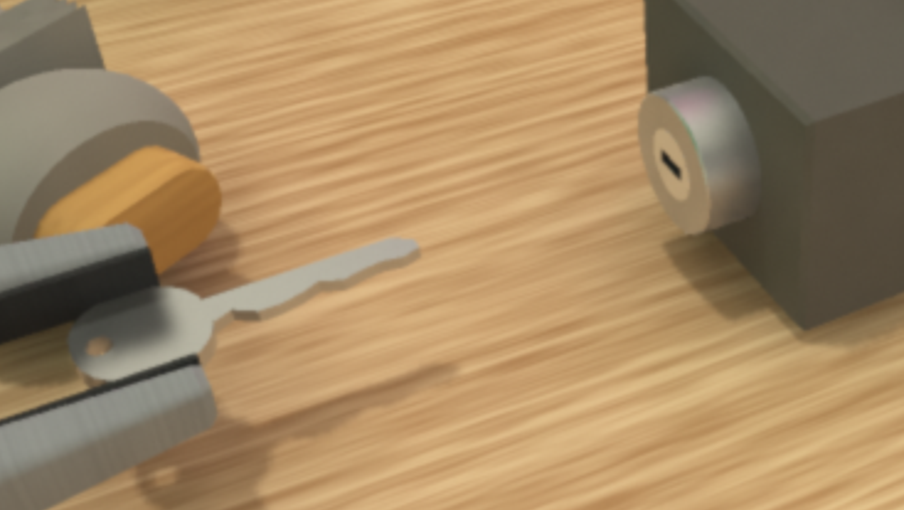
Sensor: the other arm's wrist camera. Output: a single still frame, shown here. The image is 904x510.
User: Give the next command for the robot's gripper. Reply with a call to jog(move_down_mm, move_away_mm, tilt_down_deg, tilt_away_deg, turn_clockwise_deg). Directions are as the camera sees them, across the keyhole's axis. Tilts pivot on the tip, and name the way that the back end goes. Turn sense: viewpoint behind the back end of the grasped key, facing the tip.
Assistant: jog(0.1, -0.1, 0, 0, 0)
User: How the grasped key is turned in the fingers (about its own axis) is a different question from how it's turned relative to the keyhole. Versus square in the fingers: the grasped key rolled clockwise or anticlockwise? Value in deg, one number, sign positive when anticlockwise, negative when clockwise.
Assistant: +18.7
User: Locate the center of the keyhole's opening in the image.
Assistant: (671, 165)
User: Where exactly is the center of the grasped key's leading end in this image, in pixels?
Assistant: (417, 248)
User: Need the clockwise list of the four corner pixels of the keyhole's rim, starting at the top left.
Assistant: (661, 147), (681, 169), (681, 182), (661, 160)
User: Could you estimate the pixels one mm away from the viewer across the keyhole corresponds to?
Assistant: 2.2
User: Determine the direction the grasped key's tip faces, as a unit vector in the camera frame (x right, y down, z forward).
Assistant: [0.84, -0.34, 0.42]
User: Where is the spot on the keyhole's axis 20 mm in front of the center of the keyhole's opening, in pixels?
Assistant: (564, 200)
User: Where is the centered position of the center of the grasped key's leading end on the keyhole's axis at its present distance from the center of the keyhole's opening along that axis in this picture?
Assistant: (418, 248)
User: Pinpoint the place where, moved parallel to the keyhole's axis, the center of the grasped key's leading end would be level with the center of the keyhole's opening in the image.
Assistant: (670, 164)
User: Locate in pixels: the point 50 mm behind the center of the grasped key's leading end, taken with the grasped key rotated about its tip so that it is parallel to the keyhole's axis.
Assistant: (88, 357)
